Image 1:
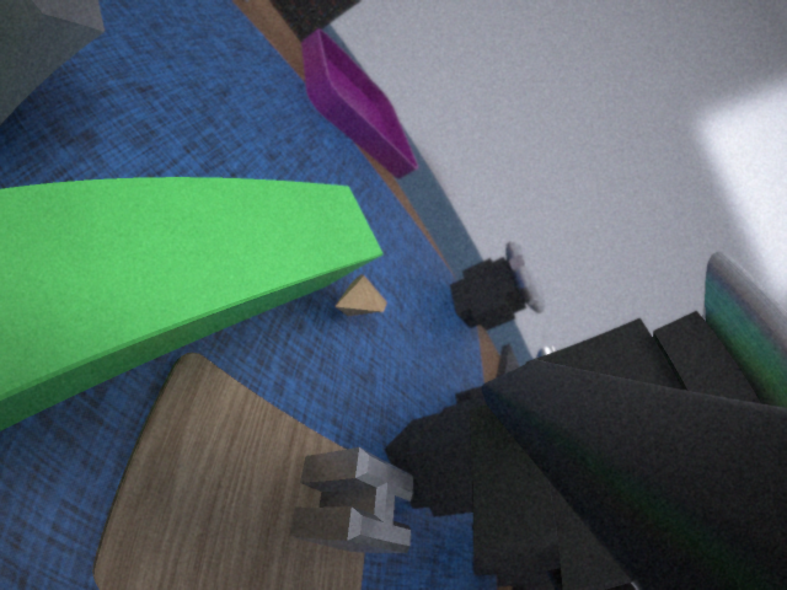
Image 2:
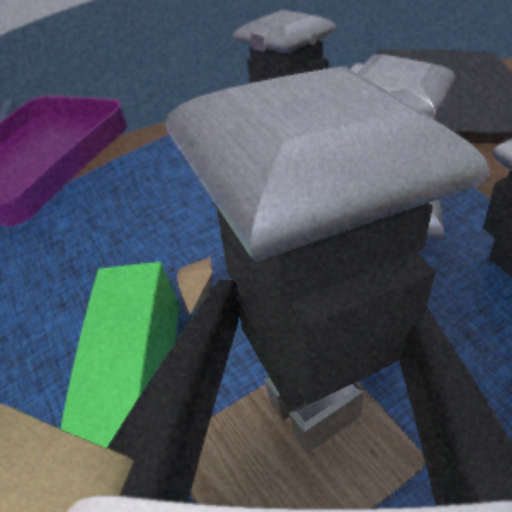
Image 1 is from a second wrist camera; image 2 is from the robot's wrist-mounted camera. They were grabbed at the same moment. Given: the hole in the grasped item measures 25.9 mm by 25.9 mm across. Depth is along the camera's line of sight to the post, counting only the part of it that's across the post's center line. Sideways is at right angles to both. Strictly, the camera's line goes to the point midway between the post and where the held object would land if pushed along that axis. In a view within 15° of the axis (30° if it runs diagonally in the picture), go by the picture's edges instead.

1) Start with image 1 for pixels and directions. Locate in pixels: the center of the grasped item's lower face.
(495, 500)
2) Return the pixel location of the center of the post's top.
(390, 503)
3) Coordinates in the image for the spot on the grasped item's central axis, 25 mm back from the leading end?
(603, 471)
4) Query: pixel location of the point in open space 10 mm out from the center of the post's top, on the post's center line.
(422, 500)
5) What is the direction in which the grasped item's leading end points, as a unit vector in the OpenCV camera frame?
[-0.87, 0.35, 0.35]
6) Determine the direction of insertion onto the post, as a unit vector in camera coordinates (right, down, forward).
[-0.82, 0.39, 0.42]
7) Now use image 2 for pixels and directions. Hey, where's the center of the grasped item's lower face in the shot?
(313, 342)
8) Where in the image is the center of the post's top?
(312, 382)
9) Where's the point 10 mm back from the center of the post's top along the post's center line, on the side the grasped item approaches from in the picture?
(311, 368)
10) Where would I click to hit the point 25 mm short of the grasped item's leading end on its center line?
(314, 283)
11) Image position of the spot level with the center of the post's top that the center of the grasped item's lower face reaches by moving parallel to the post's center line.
(317, 388)
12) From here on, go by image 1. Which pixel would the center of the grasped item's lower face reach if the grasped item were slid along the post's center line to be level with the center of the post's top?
(389, 513)
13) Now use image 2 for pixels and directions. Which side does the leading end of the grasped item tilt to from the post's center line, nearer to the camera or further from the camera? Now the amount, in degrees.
nearer, 4°
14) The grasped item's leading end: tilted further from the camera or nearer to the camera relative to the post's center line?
nearer
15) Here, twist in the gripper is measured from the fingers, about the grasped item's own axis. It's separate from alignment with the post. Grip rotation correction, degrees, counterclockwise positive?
-29°
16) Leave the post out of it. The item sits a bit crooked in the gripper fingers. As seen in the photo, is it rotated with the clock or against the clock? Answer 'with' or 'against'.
against
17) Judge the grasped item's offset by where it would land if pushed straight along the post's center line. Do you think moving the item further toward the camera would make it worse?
Yes
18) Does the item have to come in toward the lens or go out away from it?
out
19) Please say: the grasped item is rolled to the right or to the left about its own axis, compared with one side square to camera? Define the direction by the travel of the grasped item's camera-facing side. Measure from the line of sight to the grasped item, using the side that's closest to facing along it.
right
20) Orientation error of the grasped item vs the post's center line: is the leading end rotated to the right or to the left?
left
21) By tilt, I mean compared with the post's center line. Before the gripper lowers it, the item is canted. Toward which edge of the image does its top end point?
Right
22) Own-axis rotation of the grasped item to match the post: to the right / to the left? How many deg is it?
right, 7°
